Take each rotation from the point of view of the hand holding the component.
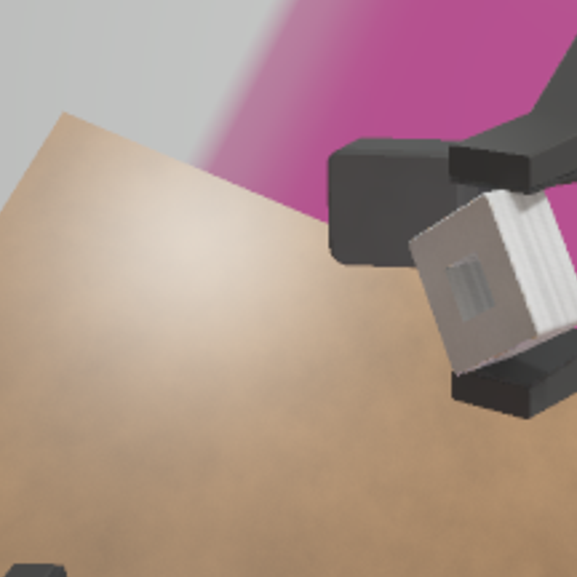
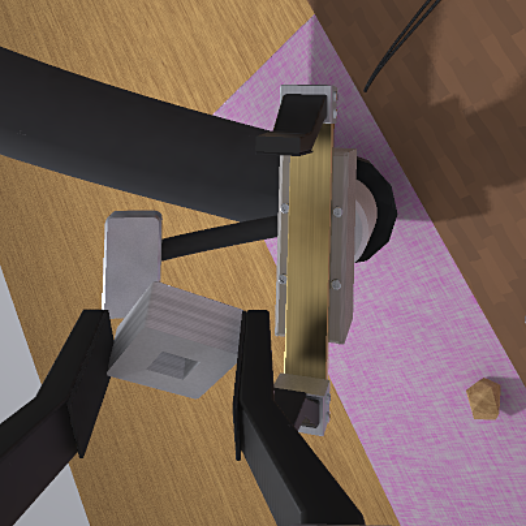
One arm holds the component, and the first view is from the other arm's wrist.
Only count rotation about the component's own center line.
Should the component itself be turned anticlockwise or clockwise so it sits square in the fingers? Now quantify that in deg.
Anticlockwise, 32°
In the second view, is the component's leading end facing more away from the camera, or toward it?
Away
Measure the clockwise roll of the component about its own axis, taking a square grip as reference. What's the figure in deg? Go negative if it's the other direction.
+32
